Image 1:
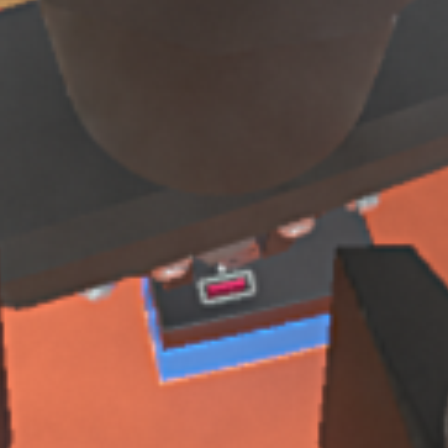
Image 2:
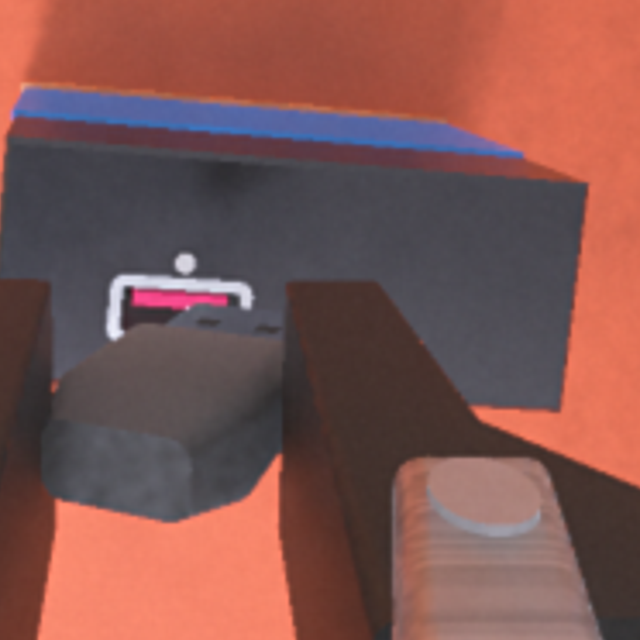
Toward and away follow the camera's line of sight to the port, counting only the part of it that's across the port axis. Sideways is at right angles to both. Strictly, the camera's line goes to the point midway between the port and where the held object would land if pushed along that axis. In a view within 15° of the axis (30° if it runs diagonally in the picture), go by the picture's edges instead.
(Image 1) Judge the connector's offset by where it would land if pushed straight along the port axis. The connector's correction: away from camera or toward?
Toward the camera.
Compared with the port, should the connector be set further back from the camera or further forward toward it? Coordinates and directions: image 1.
Further forward
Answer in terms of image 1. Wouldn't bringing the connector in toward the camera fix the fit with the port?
Yes
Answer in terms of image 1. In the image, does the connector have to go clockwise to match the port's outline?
Yes.
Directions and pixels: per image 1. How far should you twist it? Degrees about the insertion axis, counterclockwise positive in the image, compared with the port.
-6
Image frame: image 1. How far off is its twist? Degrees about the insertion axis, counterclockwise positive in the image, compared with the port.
+6
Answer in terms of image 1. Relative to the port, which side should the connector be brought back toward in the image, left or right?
Left
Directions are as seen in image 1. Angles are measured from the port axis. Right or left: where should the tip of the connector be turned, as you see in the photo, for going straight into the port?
left
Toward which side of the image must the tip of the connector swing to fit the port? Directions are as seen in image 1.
Left
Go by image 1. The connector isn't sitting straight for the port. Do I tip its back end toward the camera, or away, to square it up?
Away
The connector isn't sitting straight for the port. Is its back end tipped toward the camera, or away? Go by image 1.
Toward
